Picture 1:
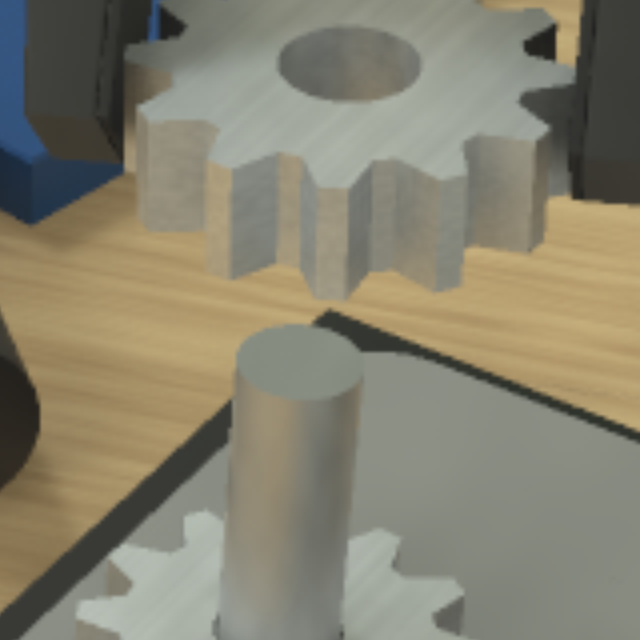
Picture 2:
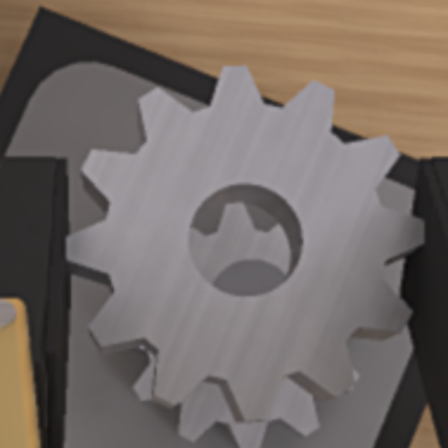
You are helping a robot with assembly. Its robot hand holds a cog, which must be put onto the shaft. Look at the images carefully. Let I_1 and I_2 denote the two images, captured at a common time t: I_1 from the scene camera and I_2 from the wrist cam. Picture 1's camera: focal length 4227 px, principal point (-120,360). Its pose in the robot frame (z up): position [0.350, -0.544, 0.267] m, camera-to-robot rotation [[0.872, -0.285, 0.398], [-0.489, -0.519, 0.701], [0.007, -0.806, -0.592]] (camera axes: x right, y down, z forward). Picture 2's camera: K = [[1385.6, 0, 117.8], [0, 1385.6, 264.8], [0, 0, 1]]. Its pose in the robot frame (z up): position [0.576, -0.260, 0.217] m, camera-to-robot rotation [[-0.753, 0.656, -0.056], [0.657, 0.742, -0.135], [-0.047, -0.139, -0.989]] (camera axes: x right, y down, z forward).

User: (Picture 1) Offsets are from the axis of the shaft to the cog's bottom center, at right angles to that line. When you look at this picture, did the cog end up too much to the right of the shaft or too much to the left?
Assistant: right

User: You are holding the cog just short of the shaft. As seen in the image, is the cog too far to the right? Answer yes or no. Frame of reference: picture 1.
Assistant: Yes

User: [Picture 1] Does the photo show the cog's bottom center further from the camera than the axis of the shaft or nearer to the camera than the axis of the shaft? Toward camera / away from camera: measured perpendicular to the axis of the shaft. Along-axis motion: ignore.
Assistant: Nearer

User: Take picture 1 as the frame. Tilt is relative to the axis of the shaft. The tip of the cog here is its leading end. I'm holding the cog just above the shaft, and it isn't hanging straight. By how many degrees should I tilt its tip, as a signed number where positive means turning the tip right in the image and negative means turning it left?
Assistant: -3°

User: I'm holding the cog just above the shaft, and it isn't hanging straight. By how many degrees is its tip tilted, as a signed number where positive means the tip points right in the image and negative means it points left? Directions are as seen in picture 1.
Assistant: 3°

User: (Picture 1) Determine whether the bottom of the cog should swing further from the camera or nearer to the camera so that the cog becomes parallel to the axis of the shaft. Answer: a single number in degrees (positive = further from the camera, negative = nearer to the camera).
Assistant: 0

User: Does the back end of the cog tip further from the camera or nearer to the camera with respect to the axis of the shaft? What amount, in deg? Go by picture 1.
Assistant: 0°

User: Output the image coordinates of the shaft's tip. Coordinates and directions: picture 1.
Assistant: (300,361)

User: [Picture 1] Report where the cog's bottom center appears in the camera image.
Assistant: (346,174)

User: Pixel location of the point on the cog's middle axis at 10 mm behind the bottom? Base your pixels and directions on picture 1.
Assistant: (349,84)

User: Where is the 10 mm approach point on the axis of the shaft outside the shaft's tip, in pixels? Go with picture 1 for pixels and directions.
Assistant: (306,279)

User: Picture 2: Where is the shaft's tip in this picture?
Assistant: (252,303)

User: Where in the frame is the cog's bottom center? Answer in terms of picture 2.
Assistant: (236,255)

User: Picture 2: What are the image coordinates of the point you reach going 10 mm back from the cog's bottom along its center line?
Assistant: (243,242)

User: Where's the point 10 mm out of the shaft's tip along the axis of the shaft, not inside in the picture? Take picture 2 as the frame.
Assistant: (256,294)

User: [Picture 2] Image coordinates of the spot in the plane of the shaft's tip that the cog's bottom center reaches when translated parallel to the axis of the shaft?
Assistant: (230,280)

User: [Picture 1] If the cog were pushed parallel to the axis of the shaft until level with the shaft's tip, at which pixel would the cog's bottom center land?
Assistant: (327,385)
